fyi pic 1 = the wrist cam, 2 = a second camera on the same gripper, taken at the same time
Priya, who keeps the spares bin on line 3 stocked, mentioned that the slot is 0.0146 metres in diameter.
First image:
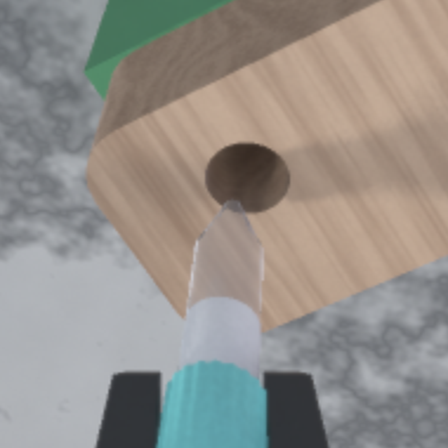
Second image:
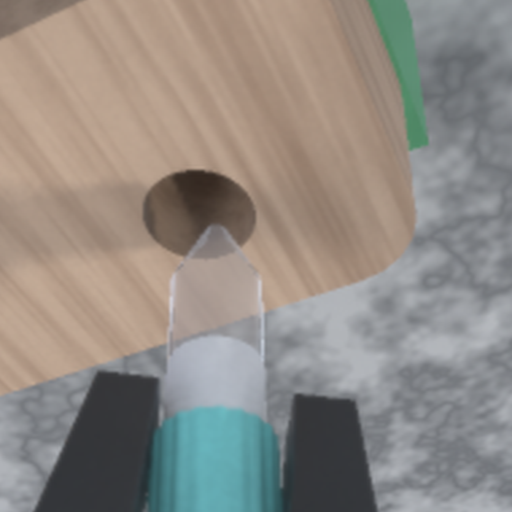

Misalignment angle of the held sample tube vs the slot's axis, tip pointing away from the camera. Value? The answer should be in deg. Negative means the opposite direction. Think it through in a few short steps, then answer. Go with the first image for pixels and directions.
Tip at (233, 206)
30 mm back along its center line: (218, 375)
If it were straight, that would be at (226, 371)
The difference has a component of 4.1 px farther from the camera
At about 5.84 px/mm, that's 4.1 / 5.84 = 0.7 mm
Its rear end leans asin(0.7 / 30) = 1° that way, so its tip points closer to the camera
=> -1
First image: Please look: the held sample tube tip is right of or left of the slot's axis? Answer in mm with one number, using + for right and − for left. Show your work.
Tip at (233, 206), slot at (247, 178)
Gap along the axis ≈ 4.7 mm
Pushed straight in, it lands at (233, 186)
Its miss has a component of 13.3 px left
Scale that way ≈ 5.85 px/mm
Offset = 13.3 / 5.85 = 2.3 mm
=> -2.3
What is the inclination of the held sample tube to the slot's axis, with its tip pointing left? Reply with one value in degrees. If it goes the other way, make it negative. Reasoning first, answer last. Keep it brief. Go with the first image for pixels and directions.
Tip at (233, 206)
30 mm back along its center line: (218, 375)
If it were straight, that would be at (226, 371)
The difference has a component of 8.5 px left
At about 7.56 px/mm, that's 8.5 / 7.56 = 1.1 mm
Its rear end leans asin(1.1 / 30) = 2° that way, so its tip points right
=> -2
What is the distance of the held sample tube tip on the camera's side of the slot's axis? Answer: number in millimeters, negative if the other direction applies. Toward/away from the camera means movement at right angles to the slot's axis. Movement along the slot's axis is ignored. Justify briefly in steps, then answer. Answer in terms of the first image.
The first image: tip at (233, 206), slot at (247, 178)
The second image: tip at (216, 233), slot at (199, 216)
Let g be the gap along the axis, d the offset away from the first image's camera, and s the offset to the right in the first image
s ≈ -2.3 mm
In the first image it looks 4.3 mm out along the axis: 0.64 g + 0.77 d + 0.01 s = 4.3
In the second image it looks 1.8 mm out along the axis: 0.65 g - 0.76 d = 1.8
Solving: g = 4.7 mm, d = 1.7 mm
=> -1.7
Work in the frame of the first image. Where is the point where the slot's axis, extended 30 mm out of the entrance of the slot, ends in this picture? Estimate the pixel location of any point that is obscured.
(244, 331)
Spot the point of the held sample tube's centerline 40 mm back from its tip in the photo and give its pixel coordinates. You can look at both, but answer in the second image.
(215, 500)
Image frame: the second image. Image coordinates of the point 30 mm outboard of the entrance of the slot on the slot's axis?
(185, 398)
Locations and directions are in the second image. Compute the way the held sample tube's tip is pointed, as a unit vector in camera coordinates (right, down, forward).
[-0.03, -0.80, 0.60]
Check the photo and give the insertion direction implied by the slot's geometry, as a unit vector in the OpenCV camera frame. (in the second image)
[0.01, -0.81, 0.58]
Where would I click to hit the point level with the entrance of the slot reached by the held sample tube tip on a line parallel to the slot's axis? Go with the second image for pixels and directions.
(218, 208)
